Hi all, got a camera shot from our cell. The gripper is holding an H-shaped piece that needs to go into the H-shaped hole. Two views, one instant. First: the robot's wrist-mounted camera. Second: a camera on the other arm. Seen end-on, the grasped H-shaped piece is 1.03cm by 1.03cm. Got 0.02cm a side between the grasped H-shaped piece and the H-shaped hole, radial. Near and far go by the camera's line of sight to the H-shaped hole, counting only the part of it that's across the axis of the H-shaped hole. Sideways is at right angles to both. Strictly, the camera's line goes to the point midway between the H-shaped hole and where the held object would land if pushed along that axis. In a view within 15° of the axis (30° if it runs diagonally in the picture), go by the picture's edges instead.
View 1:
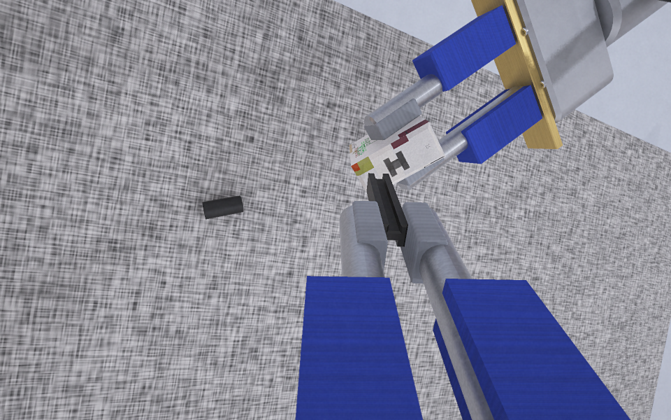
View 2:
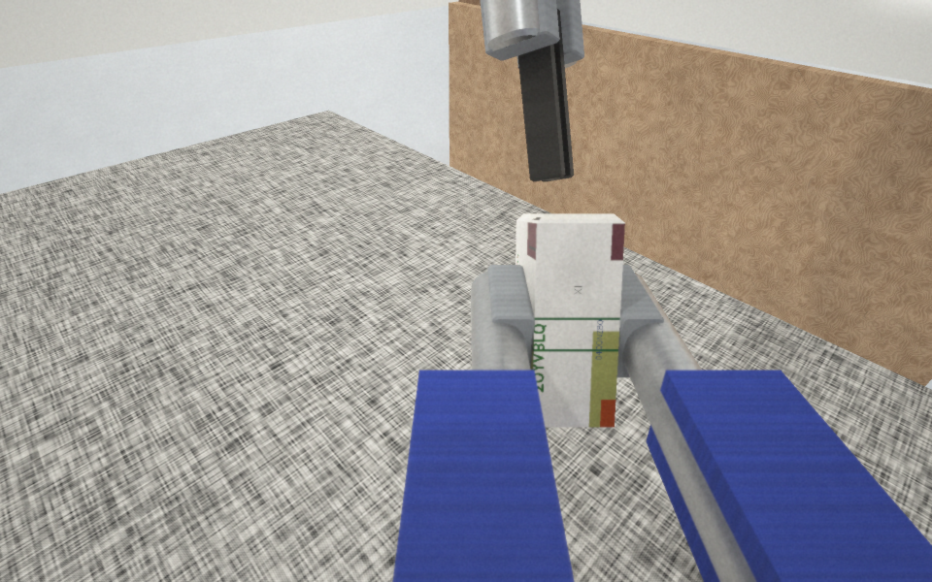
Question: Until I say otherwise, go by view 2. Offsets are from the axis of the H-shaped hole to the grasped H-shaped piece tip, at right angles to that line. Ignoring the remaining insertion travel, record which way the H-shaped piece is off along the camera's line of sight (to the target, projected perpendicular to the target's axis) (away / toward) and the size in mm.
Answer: Away, 12.5 mm
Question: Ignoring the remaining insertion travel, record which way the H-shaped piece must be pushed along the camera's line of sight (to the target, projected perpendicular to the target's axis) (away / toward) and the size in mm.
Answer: Toward, 12.5 mm
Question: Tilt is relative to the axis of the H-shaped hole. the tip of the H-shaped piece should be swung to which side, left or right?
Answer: left
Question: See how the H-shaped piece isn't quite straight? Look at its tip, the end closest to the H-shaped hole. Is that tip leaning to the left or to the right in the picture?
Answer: Right
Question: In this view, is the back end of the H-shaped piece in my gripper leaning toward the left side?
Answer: Yes
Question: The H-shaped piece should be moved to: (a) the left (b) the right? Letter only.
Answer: b
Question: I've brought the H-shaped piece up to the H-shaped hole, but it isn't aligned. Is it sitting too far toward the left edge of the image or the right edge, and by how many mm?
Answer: The left edge, 2.5 mm
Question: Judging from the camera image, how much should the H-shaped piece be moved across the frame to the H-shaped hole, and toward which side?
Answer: 2.5 mm toward the right
